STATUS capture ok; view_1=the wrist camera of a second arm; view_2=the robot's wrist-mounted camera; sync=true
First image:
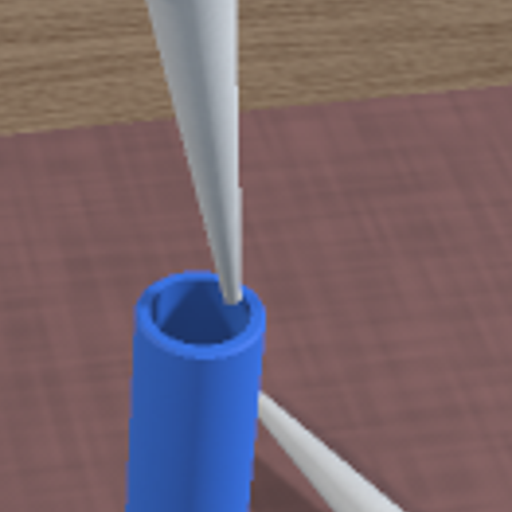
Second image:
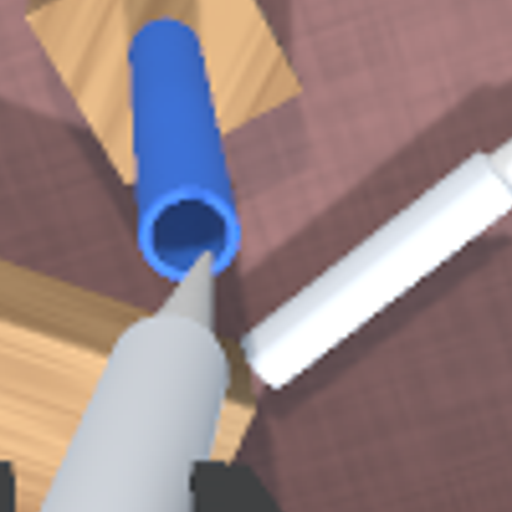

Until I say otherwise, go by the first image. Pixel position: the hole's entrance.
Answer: [200, 311]

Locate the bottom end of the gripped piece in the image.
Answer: [232, 297]

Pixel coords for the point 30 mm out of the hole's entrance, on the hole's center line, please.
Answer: [218, 59]

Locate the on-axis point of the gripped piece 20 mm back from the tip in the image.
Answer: [212, 153]

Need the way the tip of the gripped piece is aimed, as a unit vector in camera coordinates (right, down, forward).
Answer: [0.13, 0.64, 0.76]

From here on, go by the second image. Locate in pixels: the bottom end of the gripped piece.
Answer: [207, 257]

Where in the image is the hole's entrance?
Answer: [189, 235]

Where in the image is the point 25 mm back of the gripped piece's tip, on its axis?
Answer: [188, 313]

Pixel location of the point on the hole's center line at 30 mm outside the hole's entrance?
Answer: [203, 337]

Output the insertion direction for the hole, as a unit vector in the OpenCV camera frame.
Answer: [0.00, -0.35, 0.94]

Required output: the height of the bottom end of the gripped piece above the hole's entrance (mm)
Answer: 0

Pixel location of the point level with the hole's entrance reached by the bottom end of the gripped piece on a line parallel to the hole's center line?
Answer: [206, 256]

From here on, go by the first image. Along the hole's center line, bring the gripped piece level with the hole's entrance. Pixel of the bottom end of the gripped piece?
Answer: [232, 300]

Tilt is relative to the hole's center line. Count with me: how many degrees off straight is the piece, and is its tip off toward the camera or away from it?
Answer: 8 degrees, away from the camera.

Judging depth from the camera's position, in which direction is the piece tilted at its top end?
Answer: Toward the camera's position

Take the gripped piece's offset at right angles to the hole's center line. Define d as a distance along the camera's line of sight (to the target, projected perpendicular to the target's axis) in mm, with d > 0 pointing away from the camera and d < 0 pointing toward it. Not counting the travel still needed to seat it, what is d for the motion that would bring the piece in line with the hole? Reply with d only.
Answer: -2

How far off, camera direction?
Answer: 2 mm too far from the camera.

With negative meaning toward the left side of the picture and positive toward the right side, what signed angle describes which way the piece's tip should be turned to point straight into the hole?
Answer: -8°

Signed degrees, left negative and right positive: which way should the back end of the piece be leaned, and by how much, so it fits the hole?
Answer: +8°

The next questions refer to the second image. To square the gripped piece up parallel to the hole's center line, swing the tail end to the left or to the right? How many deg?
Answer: 7 degrees right
